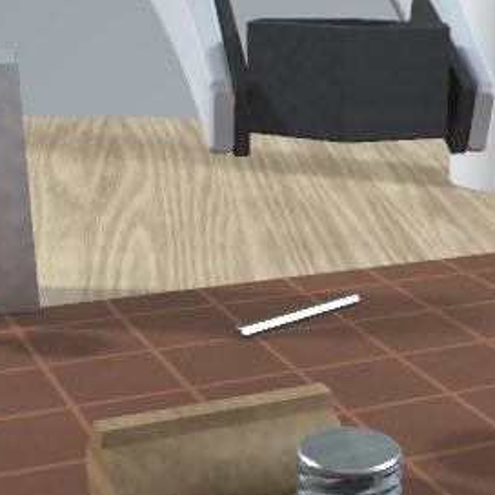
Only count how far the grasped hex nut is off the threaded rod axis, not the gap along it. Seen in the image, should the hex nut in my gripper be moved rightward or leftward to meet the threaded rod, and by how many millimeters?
Rightward, 1 mm
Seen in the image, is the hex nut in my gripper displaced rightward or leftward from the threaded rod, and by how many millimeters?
Leftward, 1 mm
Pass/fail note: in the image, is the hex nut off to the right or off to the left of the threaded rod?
Off to the left
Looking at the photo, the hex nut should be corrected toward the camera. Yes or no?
Yes
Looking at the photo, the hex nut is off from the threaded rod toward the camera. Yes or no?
No
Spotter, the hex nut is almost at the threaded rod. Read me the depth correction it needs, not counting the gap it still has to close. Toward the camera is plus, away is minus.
+5 mm
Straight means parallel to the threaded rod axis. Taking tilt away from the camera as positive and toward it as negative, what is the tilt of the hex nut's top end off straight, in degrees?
+3°
